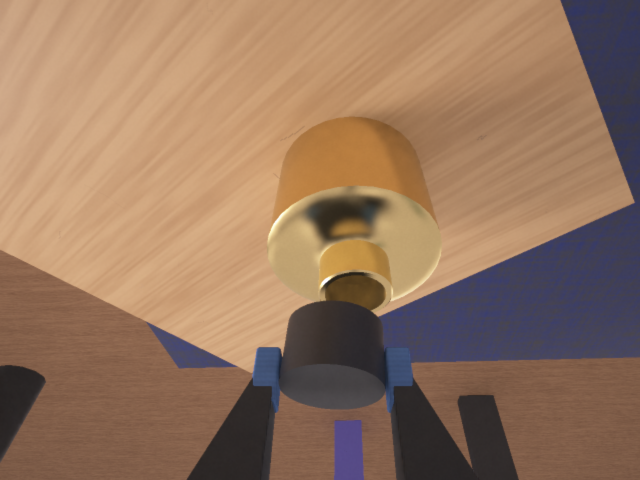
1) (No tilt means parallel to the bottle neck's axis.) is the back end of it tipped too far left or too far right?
left
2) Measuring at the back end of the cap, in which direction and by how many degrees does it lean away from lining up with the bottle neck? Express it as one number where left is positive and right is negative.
+3°
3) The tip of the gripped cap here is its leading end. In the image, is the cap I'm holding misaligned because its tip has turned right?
Yes
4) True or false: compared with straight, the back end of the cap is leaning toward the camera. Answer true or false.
false
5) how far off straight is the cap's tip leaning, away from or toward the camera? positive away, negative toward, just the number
-2°
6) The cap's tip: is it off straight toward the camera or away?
Toward, by 2°.
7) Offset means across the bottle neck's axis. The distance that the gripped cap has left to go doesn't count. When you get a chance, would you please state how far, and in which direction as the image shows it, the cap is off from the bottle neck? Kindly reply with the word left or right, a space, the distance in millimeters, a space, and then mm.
left 7.7 mm
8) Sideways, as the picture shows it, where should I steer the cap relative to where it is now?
Further right
